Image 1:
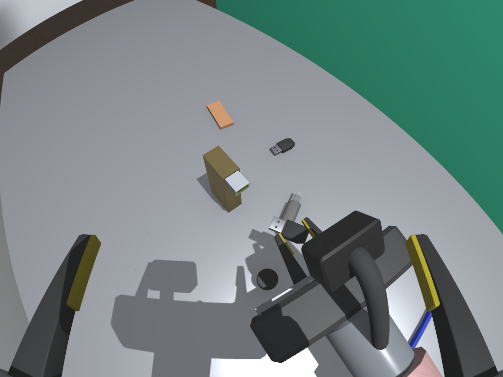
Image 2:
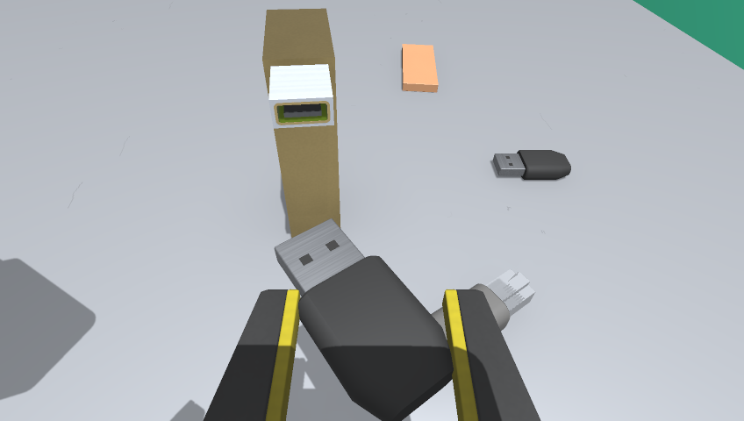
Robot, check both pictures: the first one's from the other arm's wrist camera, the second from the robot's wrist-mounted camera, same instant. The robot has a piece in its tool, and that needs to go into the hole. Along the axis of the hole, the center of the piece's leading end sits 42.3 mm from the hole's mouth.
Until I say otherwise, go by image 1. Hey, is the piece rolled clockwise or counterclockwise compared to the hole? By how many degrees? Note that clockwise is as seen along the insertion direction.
2° counterclockwise

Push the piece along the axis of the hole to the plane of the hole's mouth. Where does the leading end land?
[242, 189]

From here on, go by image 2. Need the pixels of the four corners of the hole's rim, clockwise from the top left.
[276, 105], [326, 103], [327, 120], [278, 122]

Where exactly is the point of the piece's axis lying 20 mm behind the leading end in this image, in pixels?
[366, 320]

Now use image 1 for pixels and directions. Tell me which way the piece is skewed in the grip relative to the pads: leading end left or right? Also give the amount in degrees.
35° left

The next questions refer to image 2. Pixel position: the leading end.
[304, 239]

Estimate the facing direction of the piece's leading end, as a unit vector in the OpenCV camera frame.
[-0.58, -0.61, 0.54]

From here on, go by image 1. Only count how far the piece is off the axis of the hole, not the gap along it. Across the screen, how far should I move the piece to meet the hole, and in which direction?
1 mm to the right

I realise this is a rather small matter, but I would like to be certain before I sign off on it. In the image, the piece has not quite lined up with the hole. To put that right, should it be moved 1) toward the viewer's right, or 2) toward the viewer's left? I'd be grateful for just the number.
1

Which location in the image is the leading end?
[271, 222]

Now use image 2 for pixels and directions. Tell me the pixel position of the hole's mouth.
[302, 113]

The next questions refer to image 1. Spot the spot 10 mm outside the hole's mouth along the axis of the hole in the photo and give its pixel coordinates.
[249, 196]

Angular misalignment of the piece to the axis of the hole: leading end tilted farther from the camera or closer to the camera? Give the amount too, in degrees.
10° closer

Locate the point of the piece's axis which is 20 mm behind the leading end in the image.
[291, 231]

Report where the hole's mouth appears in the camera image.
[242, 189]

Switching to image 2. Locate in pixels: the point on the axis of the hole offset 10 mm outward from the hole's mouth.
[303, 136]

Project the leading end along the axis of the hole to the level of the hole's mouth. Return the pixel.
[299, 113]

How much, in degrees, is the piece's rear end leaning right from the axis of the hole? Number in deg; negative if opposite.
27

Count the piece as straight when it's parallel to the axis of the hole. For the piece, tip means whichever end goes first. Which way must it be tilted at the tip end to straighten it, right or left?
right
